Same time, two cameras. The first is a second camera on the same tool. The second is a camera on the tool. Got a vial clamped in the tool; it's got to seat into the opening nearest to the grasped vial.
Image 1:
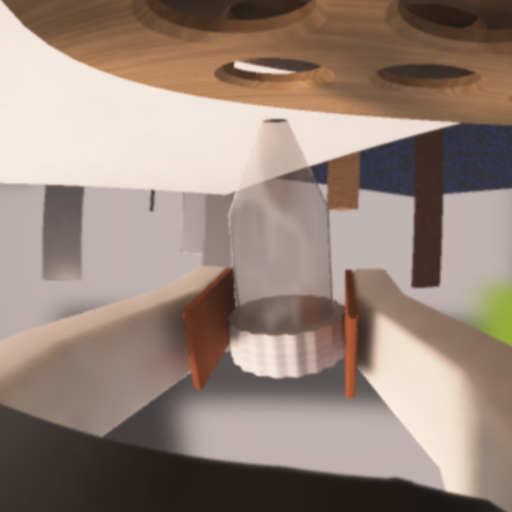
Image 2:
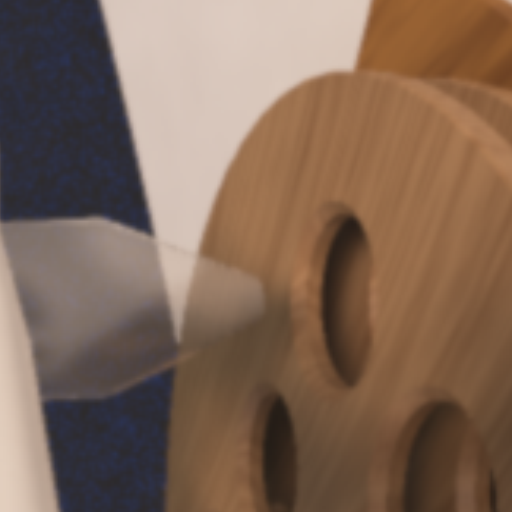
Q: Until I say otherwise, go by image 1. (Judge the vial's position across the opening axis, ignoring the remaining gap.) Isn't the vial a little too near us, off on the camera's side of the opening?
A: No

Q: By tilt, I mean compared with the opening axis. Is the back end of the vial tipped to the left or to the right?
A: right

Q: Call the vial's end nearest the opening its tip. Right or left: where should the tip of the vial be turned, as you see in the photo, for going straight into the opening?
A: right

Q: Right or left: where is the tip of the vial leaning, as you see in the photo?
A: left

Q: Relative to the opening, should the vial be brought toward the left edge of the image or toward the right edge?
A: It should be brought toward the left edge.
